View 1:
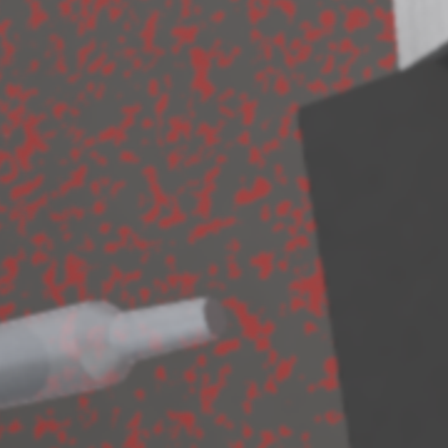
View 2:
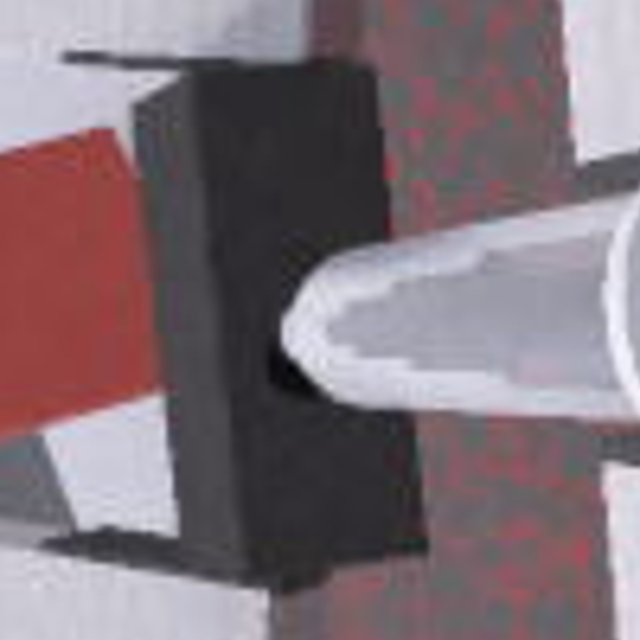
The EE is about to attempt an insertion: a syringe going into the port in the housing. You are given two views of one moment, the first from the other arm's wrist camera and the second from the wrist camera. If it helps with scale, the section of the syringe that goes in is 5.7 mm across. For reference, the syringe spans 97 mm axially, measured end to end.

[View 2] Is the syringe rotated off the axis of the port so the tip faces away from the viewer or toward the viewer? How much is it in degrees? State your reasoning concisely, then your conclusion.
If it were straight, the syringe would be seen about 18° from end-on
It's seen about 14° from end-on
Its tail end leans 18 - 14 = 4° toward the viewer, so its tip points away from the viewer
=> away, 4 degrees

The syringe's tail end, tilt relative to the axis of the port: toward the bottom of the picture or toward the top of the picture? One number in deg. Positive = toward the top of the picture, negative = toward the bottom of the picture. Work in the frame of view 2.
-1

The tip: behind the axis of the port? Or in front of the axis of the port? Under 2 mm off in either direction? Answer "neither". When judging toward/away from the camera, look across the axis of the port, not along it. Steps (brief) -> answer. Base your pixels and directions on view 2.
View 2: tip at (311, 331), port at (302, 360)
View 1: tip at (214, 317), port at (349, 270)
Let g be the gap along the axis, d the offset away from view 2's camera, and s the offset downward in view 2
s ≈ -2.1 mm
In view 2 it looks 0.8 mm out along the axis: 0.31 g + 0.95 d + 0.02 s = 0.8
In view 1 it looks 15.7 mm out along the axis: 0.9 g - 0.42 d - 0.08 s = 15.7
Solving: g = 15.3 mm, d = -4.1 mm
=> in front

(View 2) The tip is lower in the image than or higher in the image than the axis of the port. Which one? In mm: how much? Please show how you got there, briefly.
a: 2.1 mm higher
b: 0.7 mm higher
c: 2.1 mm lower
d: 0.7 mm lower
Tip at (311, 331), port at (302, 360)
Gap along the axis ≈ 15.3 mm
Pushed straight in, it lands at (249, 337)
Its miss has a component of 26.5 px toward the top of the picture
Scale that way ≈ 12.91 px/mm
Offset = 26.5 / 12.91 = 2.1 mm
=> a
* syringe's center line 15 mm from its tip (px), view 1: (105, 342)
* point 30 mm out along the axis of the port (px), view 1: (135, 326)
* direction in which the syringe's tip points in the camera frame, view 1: [0.92, -0.20, -0.35]
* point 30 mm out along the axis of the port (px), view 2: (444, 350)
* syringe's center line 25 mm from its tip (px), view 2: (414, 323)
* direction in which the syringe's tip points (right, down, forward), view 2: [-0.28, -0.01, 0.96]
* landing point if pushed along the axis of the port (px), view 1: (334, 286)
